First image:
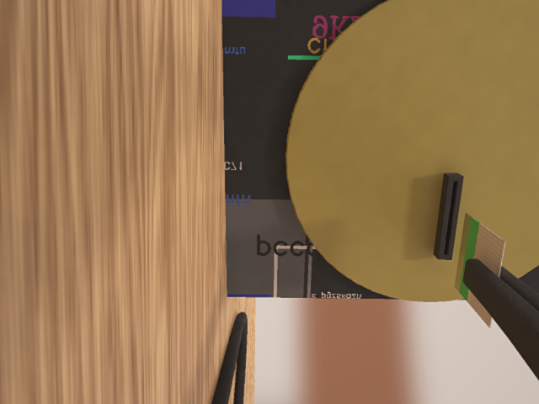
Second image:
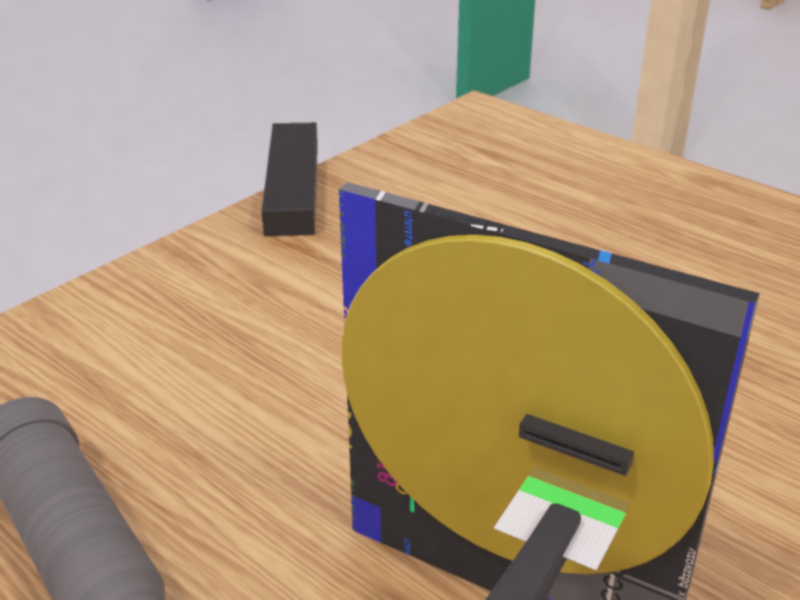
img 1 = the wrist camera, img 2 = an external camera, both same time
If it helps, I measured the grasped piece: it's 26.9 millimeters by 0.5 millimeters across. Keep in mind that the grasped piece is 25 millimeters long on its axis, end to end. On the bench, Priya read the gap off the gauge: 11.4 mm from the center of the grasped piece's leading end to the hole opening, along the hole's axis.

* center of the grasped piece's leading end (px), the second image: [581, 485]
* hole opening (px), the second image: [571, 449]
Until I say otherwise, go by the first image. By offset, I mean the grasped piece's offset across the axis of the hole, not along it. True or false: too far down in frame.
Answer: True
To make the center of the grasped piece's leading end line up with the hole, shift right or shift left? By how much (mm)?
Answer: 0.4 mm right
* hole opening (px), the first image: [450, 219]
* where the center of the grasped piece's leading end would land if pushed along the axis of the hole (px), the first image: [447, 238]
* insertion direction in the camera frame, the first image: [0.00, -0.28, 0.96]
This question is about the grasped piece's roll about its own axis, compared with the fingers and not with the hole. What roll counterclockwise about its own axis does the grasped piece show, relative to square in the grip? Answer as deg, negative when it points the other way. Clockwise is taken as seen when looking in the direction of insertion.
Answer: 0
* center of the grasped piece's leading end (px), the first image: [460, 250]
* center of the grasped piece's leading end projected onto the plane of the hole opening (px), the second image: [596, 459]
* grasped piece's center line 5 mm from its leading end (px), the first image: [466, 256]
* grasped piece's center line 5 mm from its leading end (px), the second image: [574, 497]
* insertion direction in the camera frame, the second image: [0.50, -0.49, 0.72]
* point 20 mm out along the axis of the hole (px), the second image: [542, 495]
